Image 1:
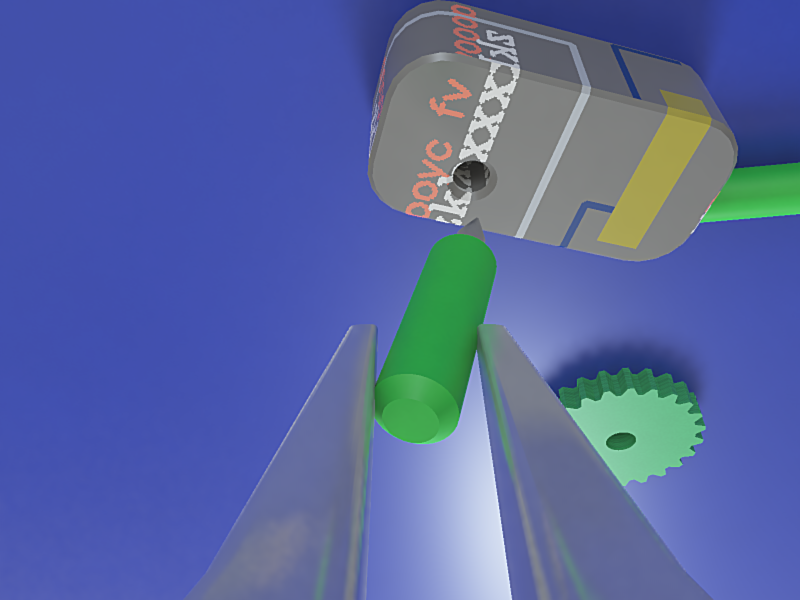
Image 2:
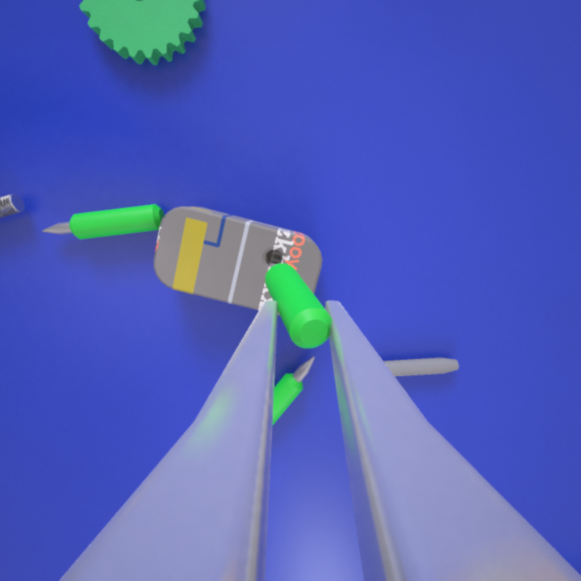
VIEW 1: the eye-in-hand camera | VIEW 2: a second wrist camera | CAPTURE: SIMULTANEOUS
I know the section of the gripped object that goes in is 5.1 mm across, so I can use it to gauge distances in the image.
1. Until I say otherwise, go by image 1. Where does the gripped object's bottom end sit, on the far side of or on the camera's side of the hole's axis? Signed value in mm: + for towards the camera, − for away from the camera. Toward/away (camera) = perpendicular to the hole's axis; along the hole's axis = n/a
0.4
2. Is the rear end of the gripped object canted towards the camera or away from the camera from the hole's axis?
Towards
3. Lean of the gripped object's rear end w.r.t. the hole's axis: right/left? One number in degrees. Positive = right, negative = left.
-11
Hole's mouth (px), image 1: (471, 180)
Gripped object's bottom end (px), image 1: (476, 219)
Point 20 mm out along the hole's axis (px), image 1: (478, 248)
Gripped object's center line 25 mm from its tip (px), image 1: (451, 296)
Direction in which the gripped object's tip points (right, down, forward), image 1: [0.23, -0.54, 0.81]
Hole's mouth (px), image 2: (273, 258)
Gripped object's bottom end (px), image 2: (272, 264)
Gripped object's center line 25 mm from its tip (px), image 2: (287, 289)
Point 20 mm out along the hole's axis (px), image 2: (271, 266)
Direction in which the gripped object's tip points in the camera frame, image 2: [-0.23, -0.37, 0.90]
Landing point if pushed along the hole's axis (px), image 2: (273, 259)
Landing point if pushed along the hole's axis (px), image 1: (472, 178)
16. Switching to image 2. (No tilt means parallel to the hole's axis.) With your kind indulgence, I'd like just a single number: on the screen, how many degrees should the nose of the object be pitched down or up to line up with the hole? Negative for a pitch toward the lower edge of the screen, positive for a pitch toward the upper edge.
-9°
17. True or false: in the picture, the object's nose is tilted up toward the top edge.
True
